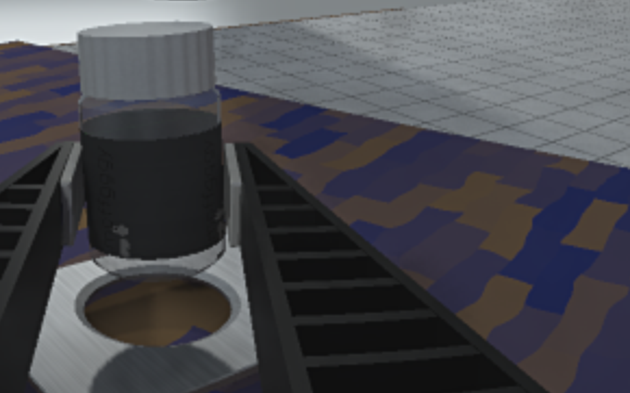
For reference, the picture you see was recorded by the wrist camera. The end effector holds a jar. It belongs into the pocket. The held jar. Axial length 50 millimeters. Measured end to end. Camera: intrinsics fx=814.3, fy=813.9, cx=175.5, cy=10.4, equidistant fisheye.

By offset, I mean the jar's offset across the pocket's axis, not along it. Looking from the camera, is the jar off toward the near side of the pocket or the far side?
Near side

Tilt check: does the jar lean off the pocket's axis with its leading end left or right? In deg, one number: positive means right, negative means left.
3

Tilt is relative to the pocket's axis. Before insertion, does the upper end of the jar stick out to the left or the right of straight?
left

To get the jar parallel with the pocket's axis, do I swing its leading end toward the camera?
no

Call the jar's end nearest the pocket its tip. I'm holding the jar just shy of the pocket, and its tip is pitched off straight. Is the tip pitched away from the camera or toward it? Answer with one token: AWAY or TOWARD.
TOWARD
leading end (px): (158, 258)
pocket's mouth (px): (157, 302)
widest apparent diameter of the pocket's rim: 148 px
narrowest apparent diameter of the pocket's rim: 73 px
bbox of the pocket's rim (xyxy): [83, 268, 231, 341]
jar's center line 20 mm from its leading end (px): (153, 169)
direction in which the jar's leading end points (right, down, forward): [0.05, 0.99, 0.09]
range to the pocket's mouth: 18.5 cm
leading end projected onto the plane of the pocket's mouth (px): (159, 309)
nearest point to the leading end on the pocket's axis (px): (157, 252)
